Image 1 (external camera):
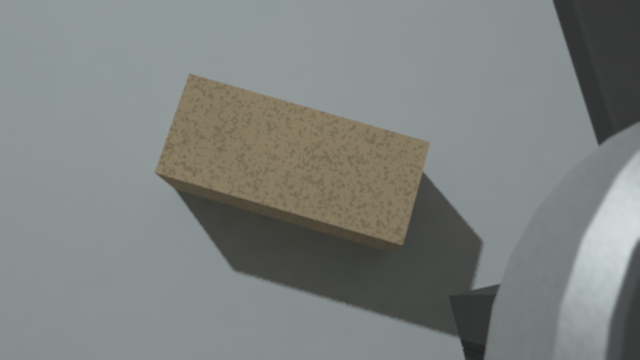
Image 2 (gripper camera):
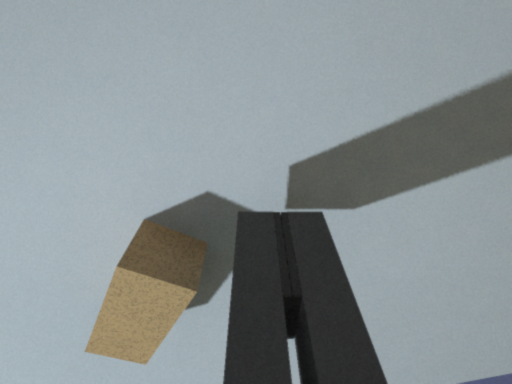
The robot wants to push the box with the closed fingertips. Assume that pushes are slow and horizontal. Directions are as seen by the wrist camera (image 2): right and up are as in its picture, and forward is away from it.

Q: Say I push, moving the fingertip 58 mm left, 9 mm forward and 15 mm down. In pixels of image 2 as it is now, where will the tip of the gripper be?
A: [143, 263]

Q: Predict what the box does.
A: It slides, and turns counterclockwise by about 25° (seen from above).
